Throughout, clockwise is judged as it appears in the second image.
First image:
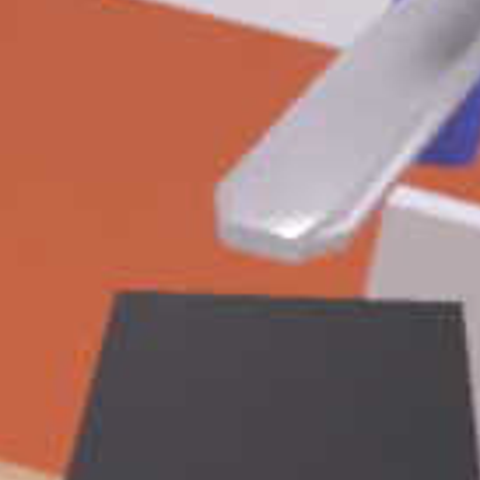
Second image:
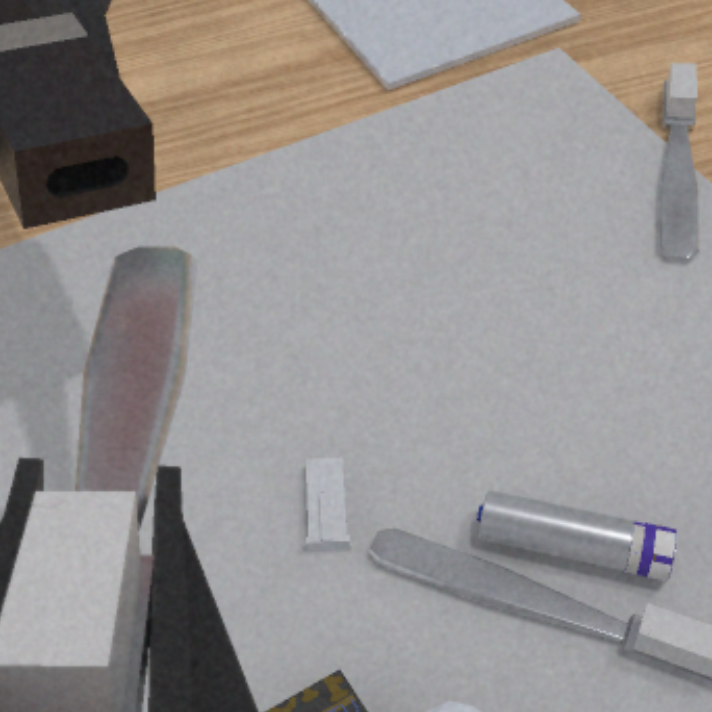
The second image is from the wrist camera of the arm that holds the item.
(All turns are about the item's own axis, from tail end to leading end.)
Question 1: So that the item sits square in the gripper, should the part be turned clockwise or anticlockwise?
clockwise
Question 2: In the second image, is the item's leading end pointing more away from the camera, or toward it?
away
